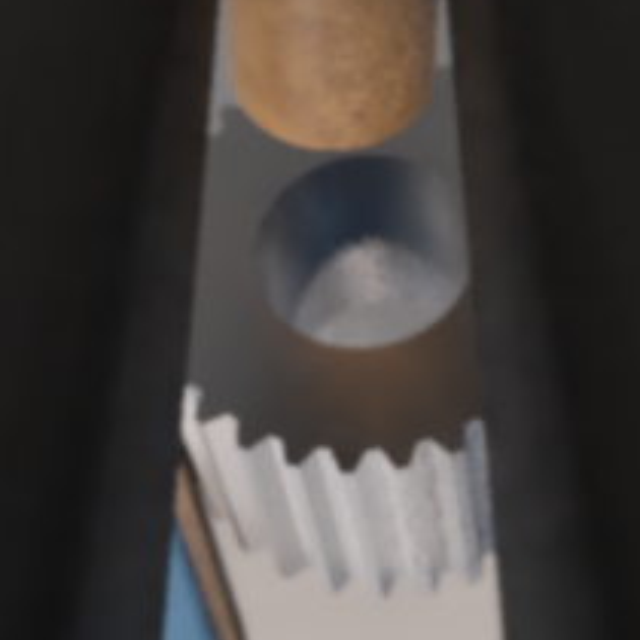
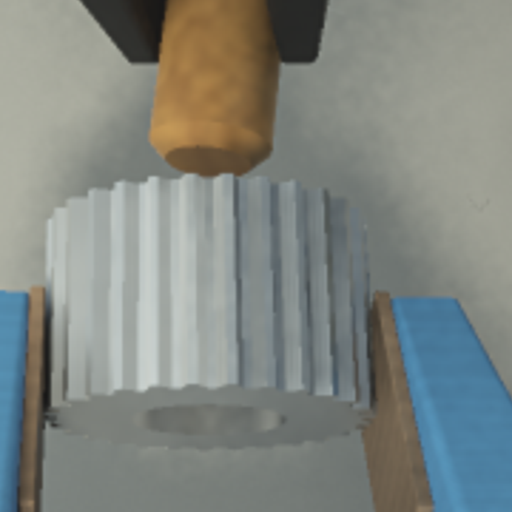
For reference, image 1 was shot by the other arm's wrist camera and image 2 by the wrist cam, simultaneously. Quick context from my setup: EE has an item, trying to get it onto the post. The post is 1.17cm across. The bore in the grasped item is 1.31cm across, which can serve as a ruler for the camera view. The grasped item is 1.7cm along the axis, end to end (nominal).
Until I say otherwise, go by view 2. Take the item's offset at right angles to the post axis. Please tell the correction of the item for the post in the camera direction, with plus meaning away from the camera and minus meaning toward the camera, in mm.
+5.5 mm
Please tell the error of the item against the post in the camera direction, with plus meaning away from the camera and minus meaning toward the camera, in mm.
-5.5 mm
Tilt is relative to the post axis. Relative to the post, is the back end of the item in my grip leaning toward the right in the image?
Yes
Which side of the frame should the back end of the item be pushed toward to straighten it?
Left
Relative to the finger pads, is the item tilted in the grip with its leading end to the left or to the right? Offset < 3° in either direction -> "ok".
ok
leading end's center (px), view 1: (364, 247)
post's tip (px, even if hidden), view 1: (333, 86)
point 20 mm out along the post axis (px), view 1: (333, 282)
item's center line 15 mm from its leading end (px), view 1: (388, 373)
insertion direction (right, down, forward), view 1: [0.00, -0.72, -0.70]
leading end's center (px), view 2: (205, 228)
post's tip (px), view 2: (208, 162)
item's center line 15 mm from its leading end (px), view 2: (207, 397)
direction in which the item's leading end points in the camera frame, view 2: [0.02, -0.92, 0.38]
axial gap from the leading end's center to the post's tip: 8.3 mm
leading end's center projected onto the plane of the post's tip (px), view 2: (215, 141)
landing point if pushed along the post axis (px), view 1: (365, 160)
